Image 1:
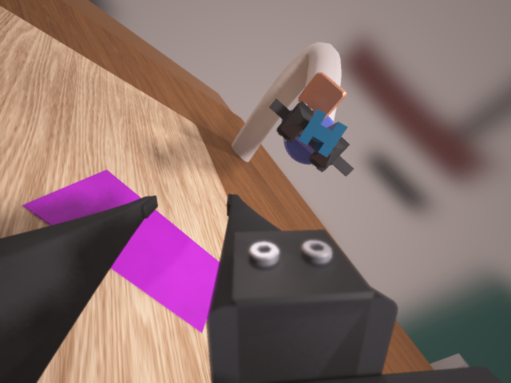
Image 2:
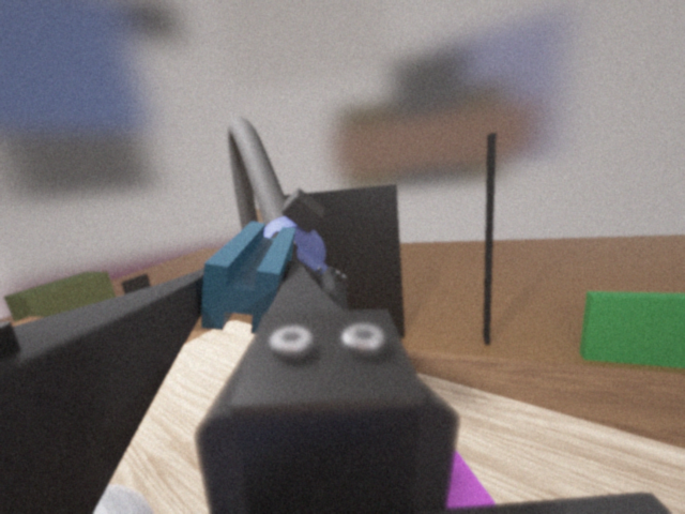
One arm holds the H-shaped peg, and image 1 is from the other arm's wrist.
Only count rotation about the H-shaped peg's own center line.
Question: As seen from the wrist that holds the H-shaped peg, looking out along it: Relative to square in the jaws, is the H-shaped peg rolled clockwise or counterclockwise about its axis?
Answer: clockwise
